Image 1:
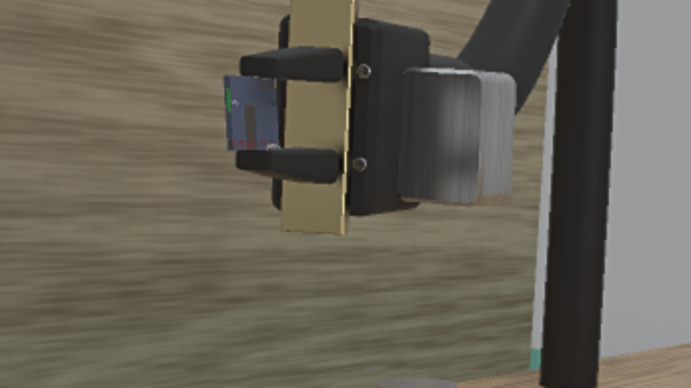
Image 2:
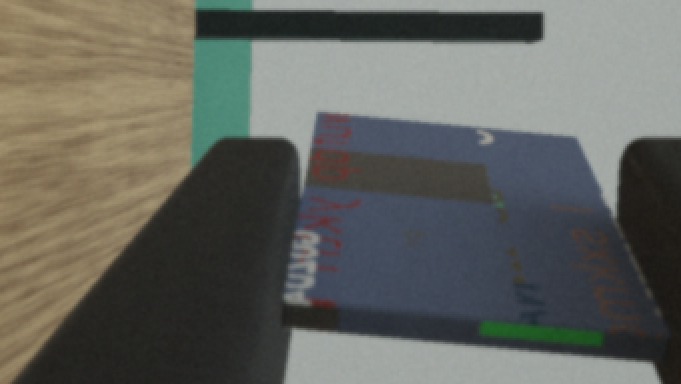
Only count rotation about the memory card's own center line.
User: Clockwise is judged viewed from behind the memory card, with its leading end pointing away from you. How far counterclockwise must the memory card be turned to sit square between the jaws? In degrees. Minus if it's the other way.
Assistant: 6

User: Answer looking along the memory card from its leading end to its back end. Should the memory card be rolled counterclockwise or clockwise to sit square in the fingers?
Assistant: Clockwise

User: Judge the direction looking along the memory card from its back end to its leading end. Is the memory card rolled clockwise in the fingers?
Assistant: Yes
